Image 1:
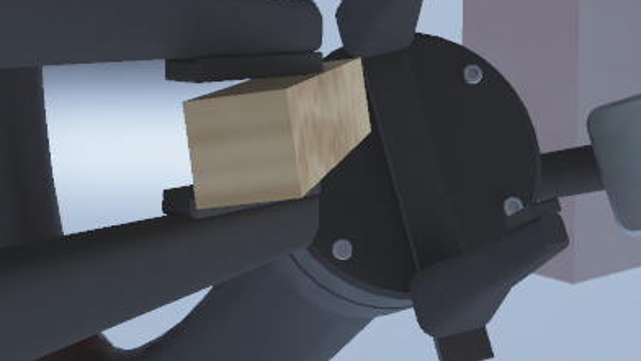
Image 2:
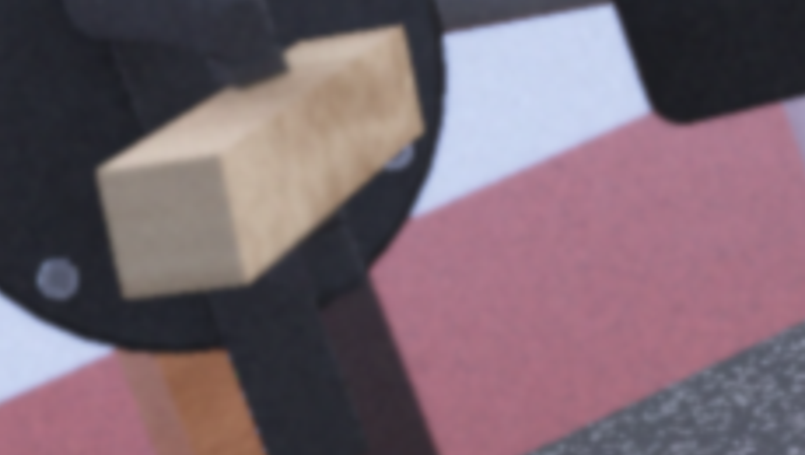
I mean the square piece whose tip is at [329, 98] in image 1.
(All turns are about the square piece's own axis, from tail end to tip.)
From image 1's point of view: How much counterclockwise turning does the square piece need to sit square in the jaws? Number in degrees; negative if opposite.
-9

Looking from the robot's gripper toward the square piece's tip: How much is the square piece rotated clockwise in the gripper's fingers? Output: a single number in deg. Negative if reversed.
-9

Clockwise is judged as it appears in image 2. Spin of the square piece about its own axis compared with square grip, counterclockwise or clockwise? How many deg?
9° clockwise

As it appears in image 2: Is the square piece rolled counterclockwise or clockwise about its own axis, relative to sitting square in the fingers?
clockwise
